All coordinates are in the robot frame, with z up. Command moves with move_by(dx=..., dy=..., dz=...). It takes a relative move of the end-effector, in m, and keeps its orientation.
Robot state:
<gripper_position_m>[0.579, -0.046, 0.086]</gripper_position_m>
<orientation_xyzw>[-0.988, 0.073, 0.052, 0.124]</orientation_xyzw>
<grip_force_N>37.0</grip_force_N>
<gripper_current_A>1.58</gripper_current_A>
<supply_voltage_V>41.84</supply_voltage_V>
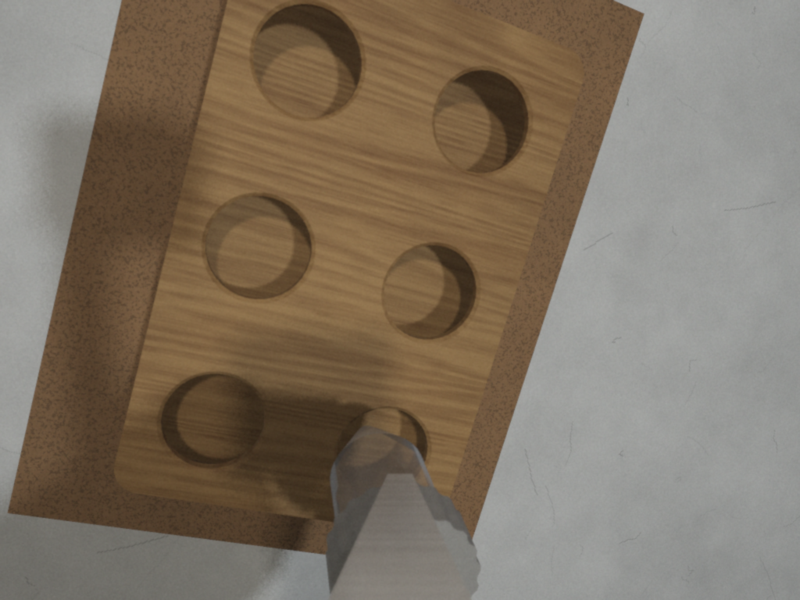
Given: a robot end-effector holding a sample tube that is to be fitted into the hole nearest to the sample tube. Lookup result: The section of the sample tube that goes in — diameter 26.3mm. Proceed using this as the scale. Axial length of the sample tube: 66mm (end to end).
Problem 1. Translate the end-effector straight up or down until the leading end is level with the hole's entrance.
move_by(dx=0.000, dy=0.000, dz=-0.007)
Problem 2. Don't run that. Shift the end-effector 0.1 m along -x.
move_by(dx=-0.100, dy=0.000, dz=0.000)
